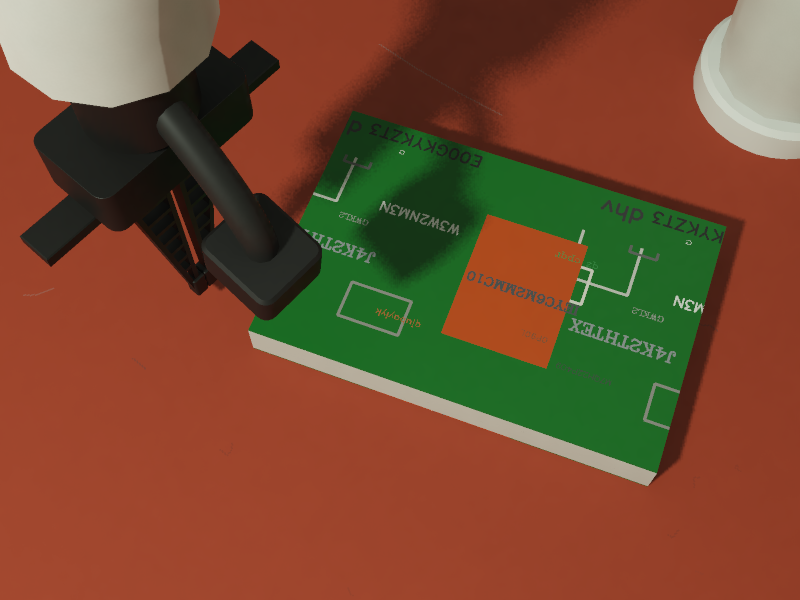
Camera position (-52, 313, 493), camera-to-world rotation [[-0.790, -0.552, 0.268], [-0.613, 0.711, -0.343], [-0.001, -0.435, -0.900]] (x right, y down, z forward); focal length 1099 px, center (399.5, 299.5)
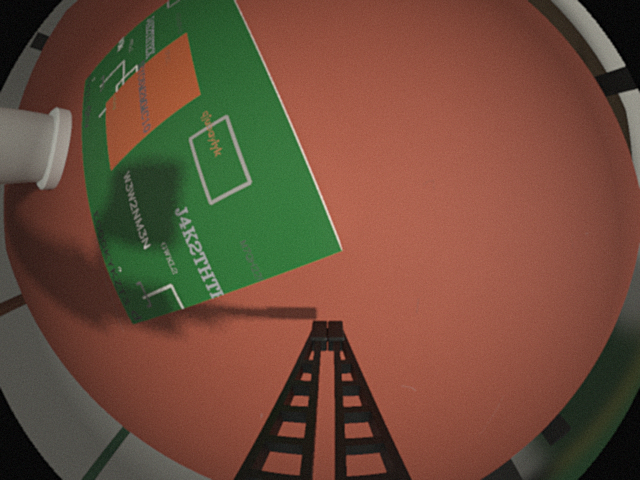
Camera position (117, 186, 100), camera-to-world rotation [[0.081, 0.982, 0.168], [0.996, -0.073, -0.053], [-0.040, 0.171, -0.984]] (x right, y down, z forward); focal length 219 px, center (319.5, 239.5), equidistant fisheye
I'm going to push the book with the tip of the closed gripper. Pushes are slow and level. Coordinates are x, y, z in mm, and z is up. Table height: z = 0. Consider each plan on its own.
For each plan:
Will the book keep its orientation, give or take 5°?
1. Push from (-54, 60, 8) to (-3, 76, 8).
Yes.
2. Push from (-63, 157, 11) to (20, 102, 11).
No.
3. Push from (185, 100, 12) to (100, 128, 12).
No.
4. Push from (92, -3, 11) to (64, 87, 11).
Yes.
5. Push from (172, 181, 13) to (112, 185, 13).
No.
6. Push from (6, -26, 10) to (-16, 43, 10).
No.
